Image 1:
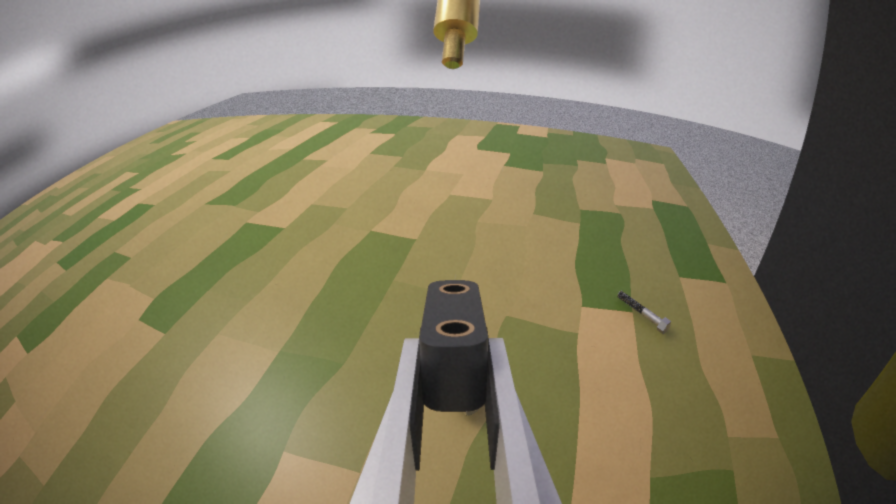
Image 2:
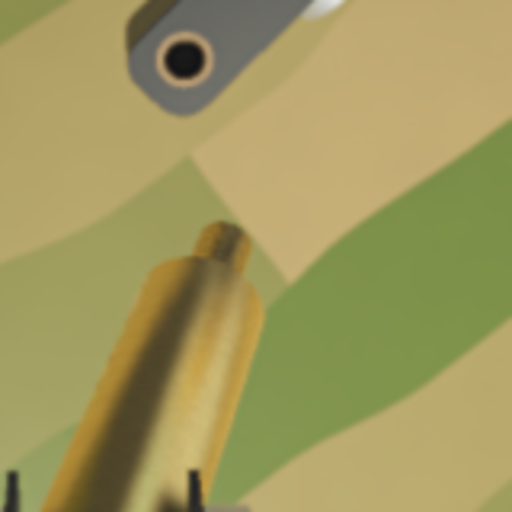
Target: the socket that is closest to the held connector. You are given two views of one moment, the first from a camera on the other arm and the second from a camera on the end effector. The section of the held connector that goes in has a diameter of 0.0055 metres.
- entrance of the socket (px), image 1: (454, 288)
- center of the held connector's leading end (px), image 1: (452, 65)
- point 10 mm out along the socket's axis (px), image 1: (454, 253)
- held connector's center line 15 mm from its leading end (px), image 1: (456, 21)
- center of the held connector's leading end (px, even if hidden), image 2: (227, 239)
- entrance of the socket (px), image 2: (184, 59)
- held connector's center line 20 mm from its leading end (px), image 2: (176, 371)
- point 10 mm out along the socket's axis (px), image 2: (190, 81)
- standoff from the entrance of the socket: 59.2 mm
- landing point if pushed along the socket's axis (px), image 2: (184, 60)
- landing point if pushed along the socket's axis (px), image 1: (454, 288)
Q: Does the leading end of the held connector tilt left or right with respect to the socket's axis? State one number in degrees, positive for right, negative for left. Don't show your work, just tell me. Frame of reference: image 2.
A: 20
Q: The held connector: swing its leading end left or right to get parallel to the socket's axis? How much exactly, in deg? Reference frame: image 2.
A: 20° left
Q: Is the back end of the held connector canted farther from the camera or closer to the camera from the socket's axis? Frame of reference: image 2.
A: farther
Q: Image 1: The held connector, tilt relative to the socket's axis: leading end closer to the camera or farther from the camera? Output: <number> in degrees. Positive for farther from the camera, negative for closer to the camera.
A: -21
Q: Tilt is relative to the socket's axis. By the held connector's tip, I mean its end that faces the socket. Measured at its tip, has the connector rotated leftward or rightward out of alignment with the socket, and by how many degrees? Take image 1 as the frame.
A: Leftward, 5°
